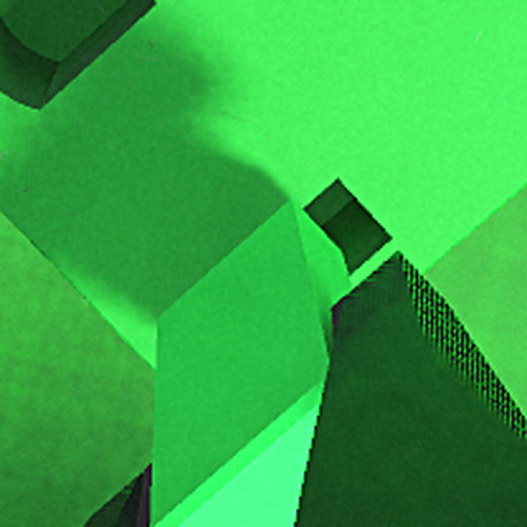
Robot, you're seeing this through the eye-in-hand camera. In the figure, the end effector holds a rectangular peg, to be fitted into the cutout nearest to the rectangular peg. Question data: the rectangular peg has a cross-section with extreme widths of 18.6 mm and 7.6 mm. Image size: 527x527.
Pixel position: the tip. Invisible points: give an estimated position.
(249, 282)
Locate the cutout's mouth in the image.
(295, 269)
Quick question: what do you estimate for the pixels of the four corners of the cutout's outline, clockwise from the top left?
(198, 300), (337, 177), (393, 238), (254, 359)
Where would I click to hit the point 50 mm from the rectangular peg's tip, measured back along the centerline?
(266, 428)
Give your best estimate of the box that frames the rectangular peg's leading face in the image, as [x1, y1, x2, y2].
[170, 209, 327, 355]
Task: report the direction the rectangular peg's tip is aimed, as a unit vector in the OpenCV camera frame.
[-0.03, -0.20, 0.98]
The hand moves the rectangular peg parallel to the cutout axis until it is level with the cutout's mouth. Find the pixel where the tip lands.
(248, 265)
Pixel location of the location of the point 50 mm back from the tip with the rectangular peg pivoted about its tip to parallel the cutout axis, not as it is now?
(252, 444)
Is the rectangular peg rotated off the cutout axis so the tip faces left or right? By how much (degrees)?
Left, 1.4 degrees
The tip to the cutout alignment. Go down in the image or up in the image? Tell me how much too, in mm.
Down, 0.5 mm
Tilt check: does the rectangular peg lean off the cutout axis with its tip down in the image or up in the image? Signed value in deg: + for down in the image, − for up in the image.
1.5
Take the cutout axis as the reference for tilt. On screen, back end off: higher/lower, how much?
Higher, 1.5°
